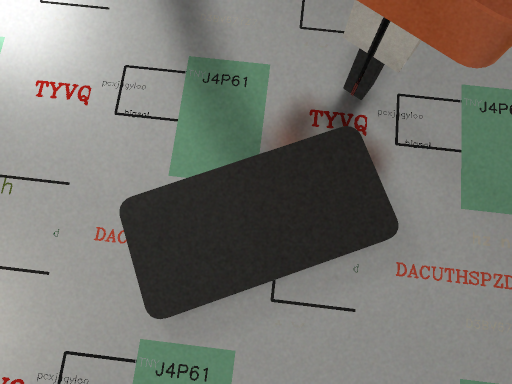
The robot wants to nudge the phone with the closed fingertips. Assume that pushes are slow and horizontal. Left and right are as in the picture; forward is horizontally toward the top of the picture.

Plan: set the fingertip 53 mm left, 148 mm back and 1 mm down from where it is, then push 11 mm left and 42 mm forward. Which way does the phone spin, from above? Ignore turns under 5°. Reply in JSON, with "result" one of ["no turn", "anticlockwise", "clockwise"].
{"result": "no turn"}
